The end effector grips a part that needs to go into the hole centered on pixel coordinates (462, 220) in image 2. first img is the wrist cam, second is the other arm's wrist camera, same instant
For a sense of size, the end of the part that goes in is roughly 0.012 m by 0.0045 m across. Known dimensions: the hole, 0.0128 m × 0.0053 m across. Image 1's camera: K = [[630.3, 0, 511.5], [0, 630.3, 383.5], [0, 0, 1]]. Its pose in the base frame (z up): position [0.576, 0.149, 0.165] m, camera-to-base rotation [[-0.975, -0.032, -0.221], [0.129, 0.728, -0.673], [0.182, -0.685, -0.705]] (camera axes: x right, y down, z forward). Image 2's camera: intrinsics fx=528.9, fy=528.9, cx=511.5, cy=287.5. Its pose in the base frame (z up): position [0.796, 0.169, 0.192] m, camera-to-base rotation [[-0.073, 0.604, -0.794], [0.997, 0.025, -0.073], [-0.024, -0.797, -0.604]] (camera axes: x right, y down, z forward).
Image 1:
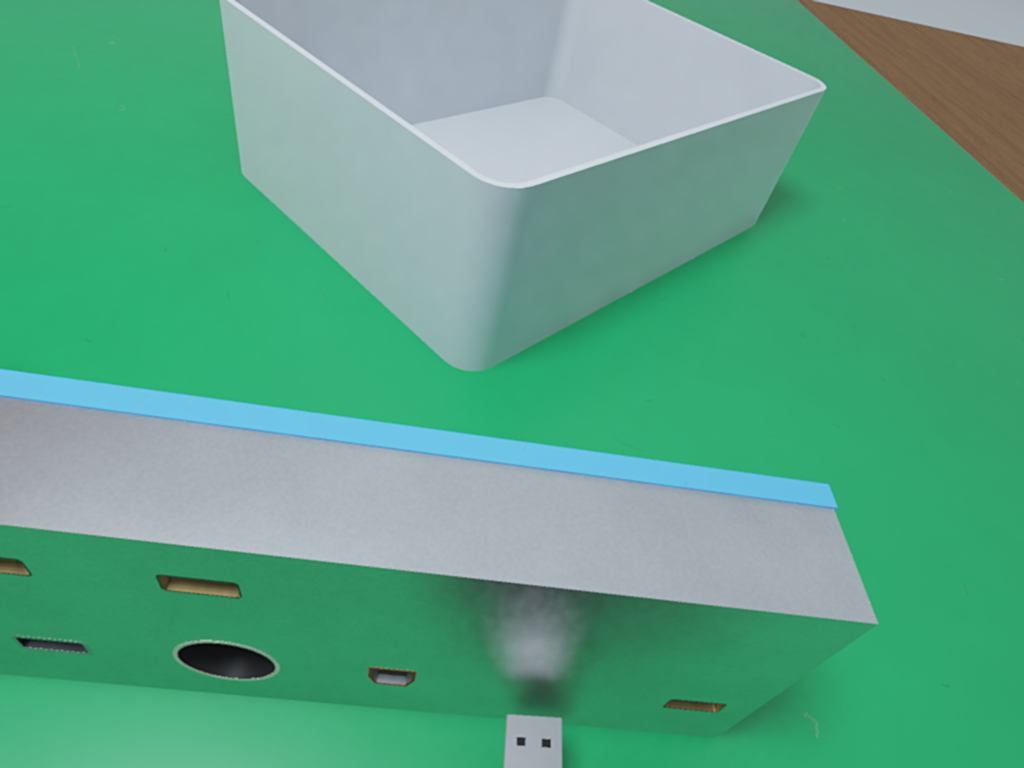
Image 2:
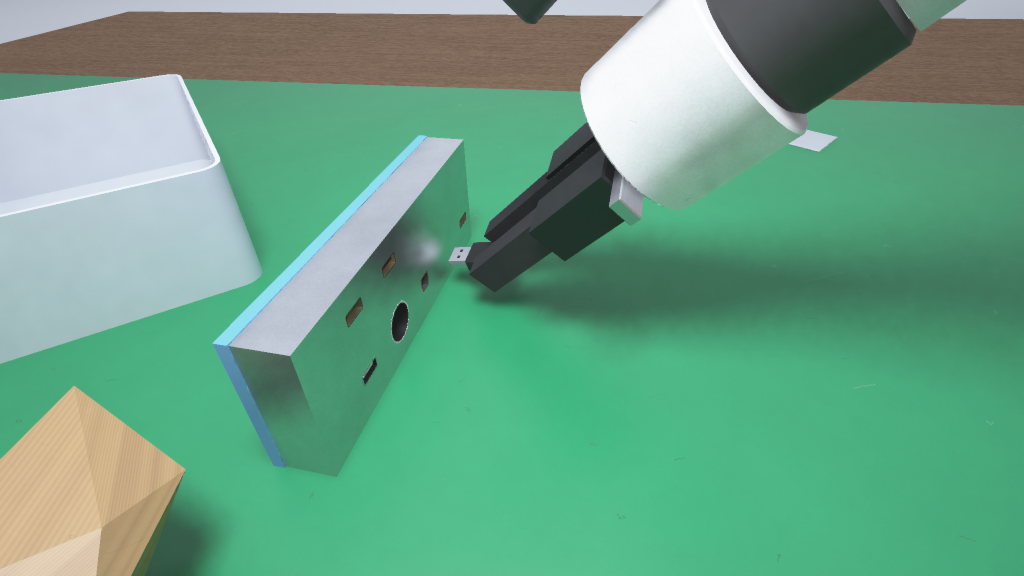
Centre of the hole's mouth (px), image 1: (694, 705)
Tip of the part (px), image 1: (534, 720)
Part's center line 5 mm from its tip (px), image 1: (533, 744)
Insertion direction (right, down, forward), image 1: [0.03, -0.71, 0.70]
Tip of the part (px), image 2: (452, 256)
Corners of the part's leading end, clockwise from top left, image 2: (454, 247), (457, 252), (450, 266), (448, 260)
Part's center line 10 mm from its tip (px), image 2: (468, 256)
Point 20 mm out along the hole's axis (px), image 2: (492, 222)
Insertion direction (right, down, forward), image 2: [-0.97, -0.12, 0.20]
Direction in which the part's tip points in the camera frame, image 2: [-0.93, -0.01, 0.36]
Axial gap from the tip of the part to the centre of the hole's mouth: 4.9 mm
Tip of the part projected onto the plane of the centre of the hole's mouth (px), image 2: (444, 255)
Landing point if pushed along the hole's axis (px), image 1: (534, 697)

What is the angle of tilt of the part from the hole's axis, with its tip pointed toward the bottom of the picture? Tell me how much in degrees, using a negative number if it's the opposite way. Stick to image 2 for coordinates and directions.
7

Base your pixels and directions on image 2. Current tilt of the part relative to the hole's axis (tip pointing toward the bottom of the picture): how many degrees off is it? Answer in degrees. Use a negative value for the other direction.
7

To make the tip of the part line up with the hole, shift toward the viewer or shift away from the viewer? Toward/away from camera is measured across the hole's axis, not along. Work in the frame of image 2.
Away

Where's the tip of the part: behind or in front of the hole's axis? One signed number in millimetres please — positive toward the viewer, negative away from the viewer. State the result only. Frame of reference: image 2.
28.2

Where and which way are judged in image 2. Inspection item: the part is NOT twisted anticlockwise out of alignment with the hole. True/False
False

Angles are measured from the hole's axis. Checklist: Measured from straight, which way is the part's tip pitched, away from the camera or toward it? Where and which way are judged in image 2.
The tip is pitched 9° away from the camera.

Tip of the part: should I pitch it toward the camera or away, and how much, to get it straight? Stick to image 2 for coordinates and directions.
Toward, 9°
